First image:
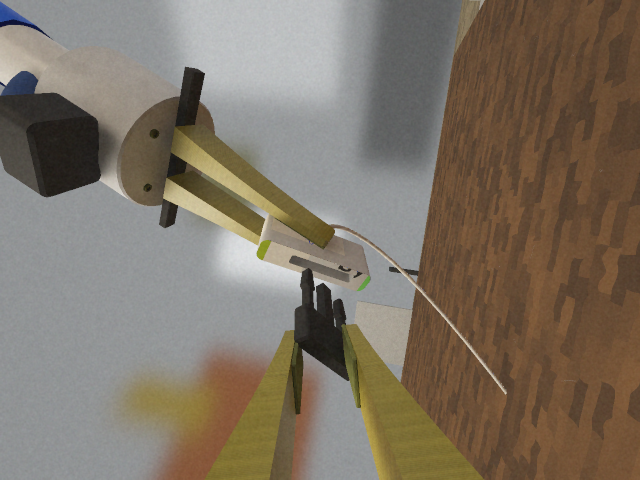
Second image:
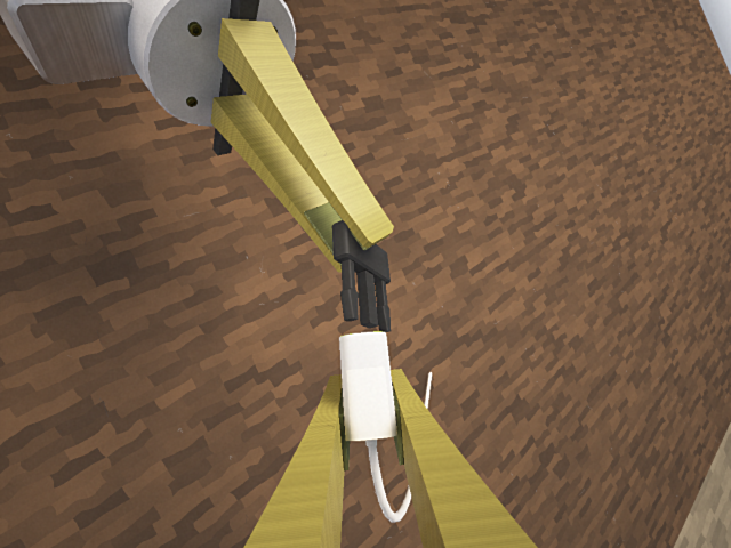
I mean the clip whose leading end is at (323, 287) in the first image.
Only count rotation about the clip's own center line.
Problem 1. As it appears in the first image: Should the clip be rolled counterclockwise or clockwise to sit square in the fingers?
Clockwise
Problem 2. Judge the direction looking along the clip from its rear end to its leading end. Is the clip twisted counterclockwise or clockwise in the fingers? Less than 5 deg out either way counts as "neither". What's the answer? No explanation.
Counterclockwise
